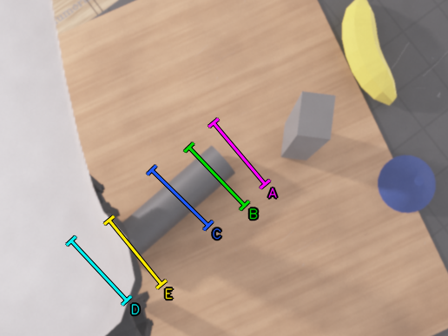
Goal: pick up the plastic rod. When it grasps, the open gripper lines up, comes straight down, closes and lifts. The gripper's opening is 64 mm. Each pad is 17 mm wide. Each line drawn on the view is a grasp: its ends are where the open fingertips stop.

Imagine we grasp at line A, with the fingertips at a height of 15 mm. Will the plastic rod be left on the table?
Yes.
